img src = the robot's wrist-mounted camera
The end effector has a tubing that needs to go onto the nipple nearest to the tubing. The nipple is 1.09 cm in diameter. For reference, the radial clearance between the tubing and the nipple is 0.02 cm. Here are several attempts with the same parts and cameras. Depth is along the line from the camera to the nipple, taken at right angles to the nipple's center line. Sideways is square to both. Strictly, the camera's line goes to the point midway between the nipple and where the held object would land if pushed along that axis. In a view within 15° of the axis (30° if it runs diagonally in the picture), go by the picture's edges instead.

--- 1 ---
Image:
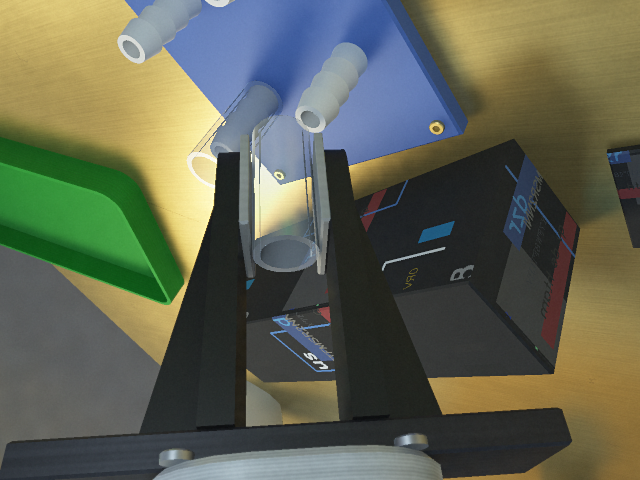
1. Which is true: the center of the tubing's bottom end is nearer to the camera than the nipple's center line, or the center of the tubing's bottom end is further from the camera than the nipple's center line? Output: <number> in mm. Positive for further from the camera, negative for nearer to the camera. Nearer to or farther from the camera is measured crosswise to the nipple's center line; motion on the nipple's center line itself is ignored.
+3.5

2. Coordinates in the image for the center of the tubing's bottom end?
(281, 136)

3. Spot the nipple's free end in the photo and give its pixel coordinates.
(310, 119)

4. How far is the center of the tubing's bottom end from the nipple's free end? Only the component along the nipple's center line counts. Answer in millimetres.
7.2 mm

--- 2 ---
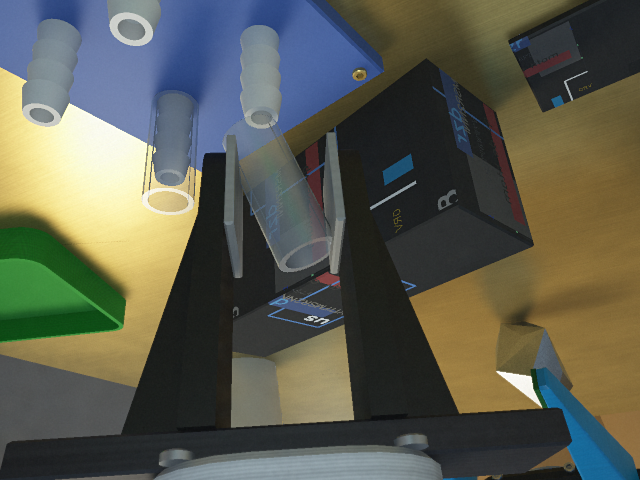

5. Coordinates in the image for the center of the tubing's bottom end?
(249, 134)

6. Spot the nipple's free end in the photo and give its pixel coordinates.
(261, 117)

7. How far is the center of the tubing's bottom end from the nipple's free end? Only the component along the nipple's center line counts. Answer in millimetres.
5.4 mm
